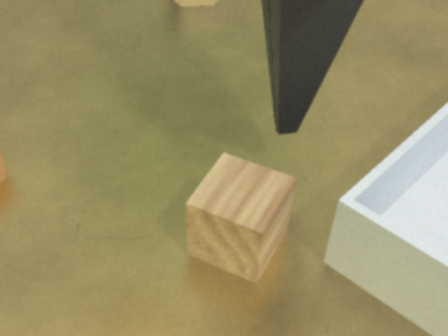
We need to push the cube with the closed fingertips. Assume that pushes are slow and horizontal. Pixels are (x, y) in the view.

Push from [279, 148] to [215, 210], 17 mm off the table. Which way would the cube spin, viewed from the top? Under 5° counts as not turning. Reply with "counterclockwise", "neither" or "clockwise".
counterclockwise
